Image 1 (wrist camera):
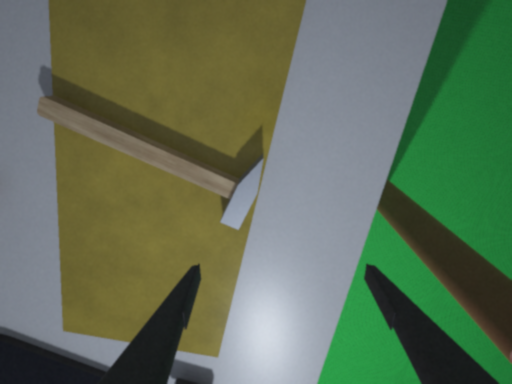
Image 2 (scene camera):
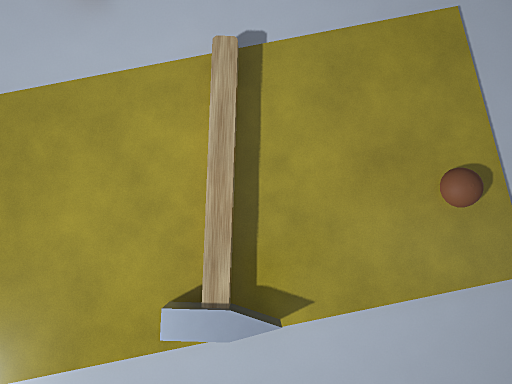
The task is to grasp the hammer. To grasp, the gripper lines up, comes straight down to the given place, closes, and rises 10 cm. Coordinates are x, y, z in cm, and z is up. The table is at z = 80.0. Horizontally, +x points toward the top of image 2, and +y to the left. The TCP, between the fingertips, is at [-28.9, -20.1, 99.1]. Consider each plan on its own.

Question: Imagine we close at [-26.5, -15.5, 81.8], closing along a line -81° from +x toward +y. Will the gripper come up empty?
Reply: Yes

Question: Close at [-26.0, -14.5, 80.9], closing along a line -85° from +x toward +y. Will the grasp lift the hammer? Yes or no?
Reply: Yes

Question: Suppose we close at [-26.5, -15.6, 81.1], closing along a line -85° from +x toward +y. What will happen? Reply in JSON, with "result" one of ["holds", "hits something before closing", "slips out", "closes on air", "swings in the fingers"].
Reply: {"result": "holds"}

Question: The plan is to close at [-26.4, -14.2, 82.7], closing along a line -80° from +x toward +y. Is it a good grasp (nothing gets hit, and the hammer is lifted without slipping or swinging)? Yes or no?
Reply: No

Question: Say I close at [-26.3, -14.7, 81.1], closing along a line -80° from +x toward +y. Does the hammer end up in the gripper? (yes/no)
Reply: yes

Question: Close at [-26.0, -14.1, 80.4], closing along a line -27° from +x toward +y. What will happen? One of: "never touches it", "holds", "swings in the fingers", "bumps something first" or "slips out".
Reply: bumps something first
